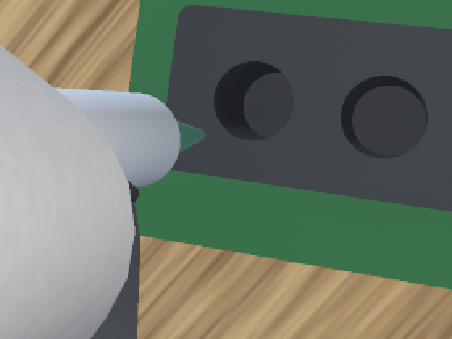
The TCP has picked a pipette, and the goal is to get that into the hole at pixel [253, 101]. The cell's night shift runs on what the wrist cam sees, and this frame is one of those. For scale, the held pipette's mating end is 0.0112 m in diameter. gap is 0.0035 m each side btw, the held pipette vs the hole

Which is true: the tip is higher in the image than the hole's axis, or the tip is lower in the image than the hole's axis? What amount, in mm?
lower, 7.8 mm

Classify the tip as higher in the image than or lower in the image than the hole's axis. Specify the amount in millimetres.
lower, 7.8 mm

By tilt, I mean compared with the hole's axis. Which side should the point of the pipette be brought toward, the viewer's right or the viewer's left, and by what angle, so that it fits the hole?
The viewer's left, 3°

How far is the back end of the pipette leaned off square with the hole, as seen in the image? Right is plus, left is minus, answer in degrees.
-3°

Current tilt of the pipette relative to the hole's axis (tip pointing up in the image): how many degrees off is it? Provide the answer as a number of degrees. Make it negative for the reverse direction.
1

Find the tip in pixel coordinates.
x=200, y=134

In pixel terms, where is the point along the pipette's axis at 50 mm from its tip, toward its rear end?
x=126, y=140

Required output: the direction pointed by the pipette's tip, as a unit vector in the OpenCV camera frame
[0.39, -0.01, 0.92]

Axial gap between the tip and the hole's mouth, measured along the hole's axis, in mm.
Hard to tell from nearly end-on: probably 3 to 28 mm. A look from the side would help.

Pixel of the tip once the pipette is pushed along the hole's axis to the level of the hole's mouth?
x=217, y=135

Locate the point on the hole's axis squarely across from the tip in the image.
x=238, y=97

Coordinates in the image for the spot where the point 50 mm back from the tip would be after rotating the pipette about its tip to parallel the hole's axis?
x=142, y=133
